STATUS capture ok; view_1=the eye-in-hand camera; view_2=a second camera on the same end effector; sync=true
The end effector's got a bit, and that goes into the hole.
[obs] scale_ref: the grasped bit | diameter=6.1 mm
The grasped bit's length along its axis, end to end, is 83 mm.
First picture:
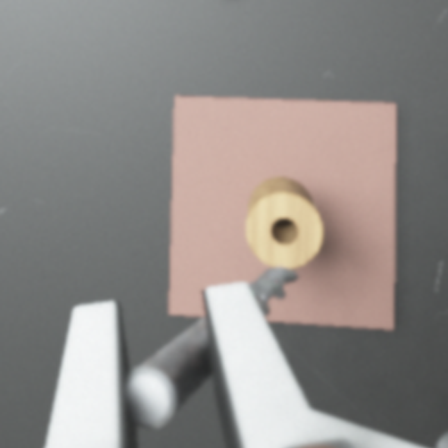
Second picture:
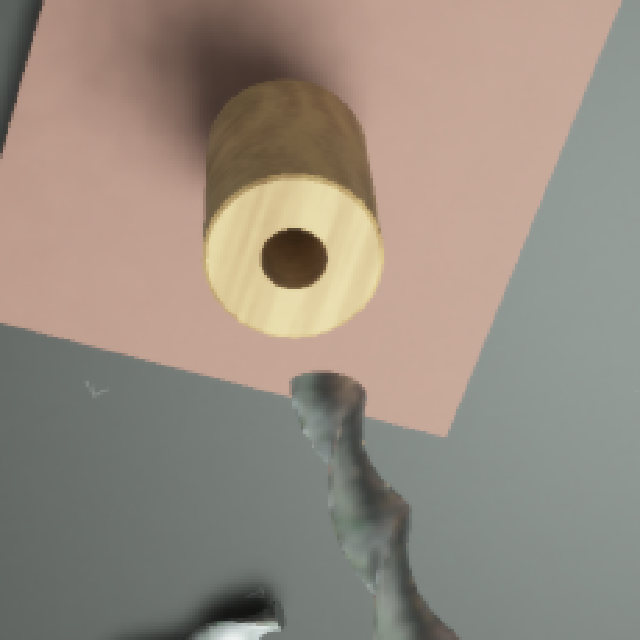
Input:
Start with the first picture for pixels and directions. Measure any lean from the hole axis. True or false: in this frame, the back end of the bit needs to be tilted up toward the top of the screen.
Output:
False

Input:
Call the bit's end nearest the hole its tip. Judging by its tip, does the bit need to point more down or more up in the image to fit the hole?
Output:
up

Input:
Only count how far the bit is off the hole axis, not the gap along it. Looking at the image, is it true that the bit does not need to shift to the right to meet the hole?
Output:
No

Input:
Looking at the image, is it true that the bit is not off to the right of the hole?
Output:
Yes

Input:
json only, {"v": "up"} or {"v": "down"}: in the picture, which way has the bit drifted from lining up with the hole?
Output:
{"v": "down"}

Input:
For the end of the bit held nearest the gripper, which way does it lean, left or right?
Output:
left

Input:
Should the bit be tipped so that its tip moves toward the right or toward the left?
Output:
Its tip should move toward the left.

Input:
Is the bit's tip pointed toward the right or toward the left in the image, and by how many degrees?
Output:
Toward the right, 11°
